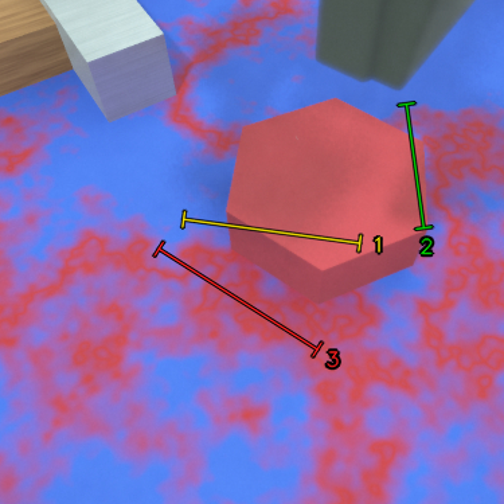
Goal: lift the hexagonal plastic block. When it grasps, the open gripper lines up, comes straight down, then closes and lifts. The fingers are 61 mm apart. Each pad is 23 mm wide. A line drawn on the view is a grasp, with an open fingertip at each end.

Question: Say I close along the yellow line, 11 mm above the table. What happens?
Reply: A finger hits the hexagonal plastic block on the way in.
